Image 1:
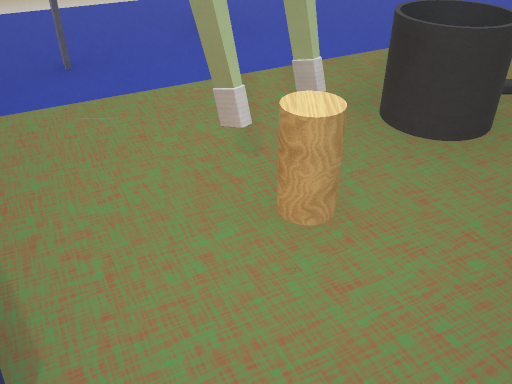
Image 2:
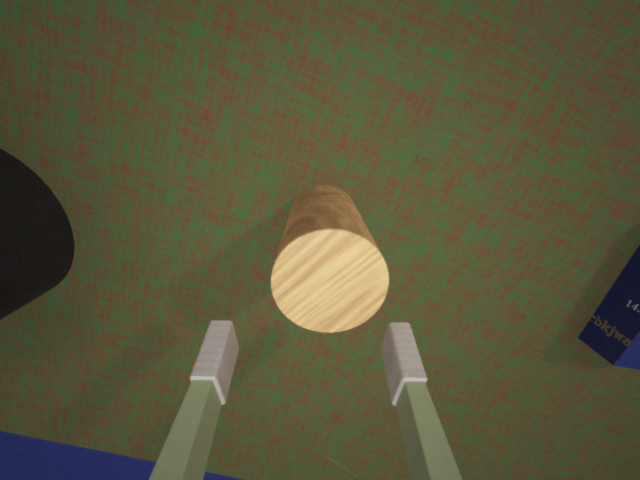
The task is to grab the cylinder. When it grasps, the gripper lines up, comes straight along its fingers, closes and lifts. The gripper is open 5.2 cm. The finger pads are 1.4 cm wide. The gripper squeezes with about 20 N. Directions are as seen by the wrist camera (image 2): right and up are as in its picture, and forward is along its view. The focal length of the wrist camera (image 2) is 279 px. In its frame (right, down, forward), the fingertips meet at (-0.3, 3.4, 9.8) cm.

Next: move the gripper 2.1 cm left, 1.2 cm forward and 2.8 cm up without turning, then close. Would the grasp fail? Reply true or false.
true
